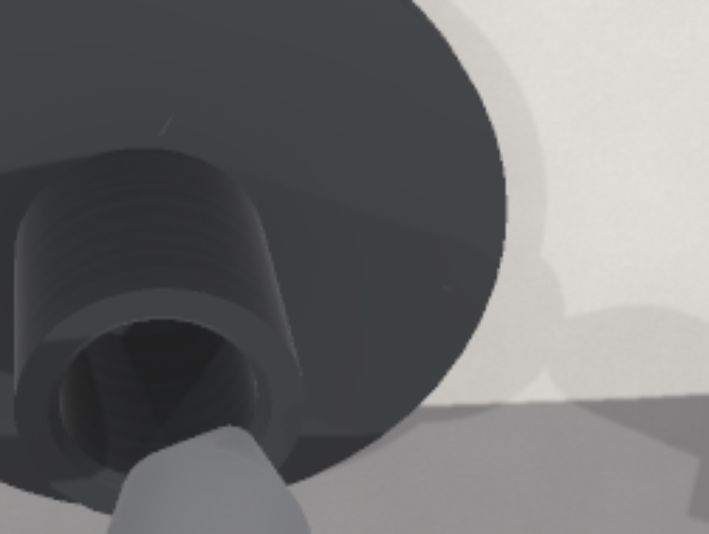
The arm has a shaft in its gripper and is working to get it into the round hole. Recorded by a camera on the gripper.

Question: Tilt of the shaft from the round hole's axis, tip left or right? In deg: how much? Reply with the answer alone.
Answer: 17.8 degrees right
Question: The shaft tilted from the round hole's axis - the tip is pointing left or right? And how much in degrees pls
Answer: 17.8 degrees right
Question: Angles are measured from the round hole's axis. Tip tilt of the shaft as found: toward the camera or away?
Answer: As found, the tip is tilted 4.0° away from the camera.
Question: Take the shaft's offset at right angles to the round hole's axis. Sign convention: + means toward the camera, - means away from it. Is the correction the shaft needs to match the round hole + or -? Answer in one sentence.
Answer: The correction is -.
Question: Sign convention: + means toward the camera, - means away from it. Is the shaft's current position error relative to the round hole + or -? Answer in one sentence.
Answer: The error is +.
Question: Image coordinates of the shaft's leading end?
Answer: (234, 444)
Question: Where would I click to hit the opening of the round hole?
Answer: (159, 409)
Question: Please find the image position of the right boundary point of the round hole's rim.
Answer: (259, 395)
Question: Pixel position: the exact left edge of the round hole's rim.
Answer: (60, 422)
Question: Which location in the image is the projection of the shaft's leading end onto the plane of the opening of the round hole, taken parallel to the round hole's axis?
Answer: (224, 392)
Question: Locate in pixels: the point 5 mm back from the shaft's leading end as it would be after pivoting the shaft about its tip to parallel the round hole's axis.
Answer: (241, 480)
